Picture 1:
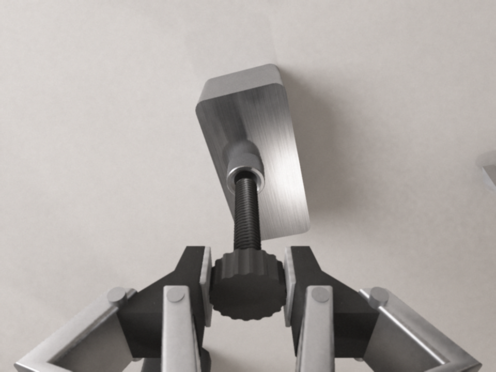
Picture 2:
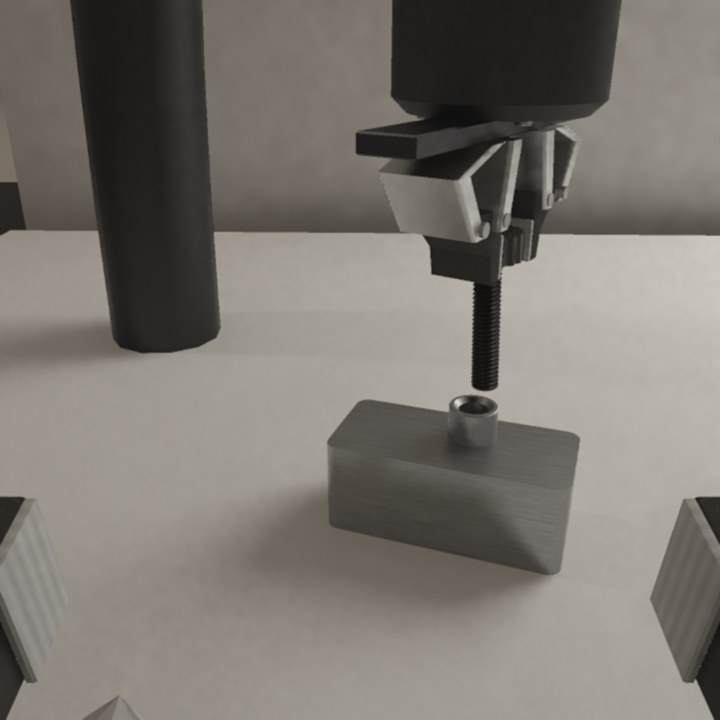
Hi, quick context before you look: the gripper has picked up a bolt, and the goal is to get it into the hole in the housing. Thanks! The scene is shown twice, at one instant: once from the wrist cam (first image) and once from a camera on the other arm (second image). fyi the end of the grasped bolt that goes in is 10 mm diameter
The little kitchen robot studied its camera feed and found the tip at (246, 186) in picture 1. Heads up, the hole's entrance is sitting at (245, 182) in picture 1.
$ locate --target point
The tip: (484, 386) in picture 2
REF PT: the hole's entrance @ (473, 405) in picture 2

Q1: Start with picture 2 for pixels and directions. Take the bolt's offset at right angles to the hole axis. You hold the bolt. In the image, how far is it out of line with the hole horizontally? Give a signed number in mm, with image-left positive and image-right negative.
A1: -3.4 mm

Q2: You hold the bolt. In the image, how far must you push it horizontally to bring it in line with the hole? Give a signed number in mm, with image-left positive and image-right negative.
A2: +3.4 mm

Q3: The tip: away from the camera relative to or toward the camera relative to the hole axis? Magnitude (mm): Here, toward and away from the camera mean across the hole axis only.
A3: Toward, 1.8 mm

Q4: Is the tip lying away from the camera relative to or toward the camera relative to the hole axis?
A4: Toward
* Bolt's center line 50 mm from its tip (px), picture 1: (248, 279)
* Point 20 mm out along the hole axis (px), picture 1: (245, 208)
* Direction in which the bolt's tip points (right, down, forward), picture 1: [-0.02, -0.59, 0.81]
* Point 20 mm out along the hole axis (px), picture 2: (477, 355)
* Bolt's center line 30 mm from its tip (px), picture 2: (486, 307)
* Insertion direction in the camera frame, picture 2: [0.00, 0.92, 0.40]
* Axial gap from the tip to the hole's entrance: 9.0 mm
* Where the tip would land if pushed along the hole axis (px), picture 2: (482, 408)
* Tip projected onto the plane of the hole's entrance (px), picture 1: (246, 175)

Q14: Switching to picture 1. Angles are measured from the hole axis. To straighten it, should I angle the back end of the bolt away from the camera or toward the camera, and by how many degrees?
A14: Toward the camera, 2 degrees

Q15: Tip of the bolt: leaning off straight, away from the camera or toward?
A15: Toward
